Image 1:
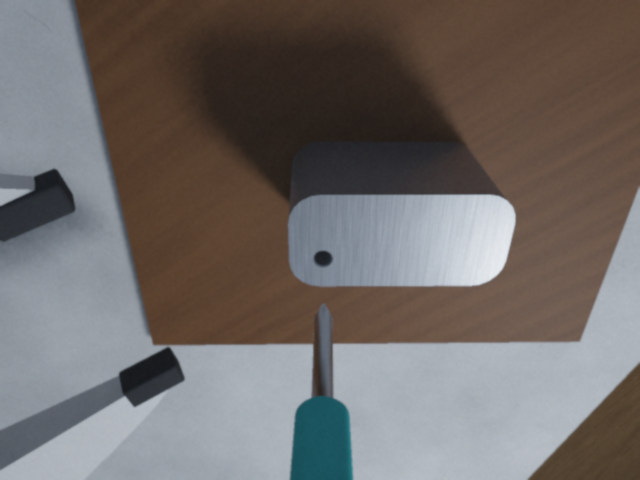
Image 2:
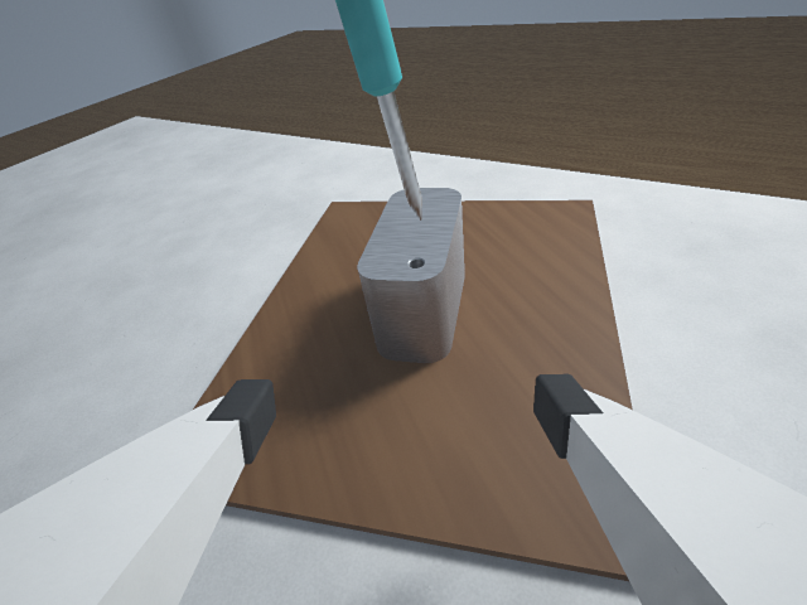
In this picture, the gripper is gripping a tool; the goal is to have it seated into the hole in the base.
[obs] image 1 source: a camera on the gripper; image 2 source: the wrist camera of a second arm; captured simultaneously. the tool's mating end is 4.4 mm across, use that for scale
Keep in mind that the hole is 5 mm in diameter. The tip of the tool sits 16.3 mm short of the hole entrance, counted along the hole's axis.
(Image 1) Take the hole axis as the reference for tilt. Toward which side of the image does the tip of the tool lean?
Right
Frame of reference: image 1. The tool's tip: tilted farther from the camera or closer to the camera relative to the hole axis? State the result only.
farther
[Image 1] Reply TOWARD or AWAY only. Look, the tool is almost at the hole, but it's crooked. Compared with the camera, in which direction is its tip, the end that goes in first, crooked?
AWAY
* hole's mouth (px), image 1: (322, 258)
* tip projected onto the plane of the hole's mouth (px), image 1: (322, 267)
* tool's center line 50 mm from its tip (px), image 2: (368, 33)
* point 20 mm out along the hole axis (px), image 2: (409, 208)
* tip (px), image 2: (420, 219)
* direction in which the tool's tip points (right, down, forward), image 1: [0.01, -0.41, 0.91]
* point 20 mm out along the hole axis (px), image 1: (324, 304)
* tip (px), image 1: (323, 304)
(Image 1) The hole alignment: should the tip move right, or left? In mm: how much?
0 mm
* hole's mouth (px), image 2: (416, 263)
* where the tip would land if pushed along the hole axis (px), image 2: (425, 263)
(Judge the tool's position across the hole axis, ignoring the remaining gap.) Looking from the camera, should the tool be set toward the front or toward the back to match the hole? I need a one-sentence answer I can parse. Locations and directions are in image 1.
It should be set toward the front.
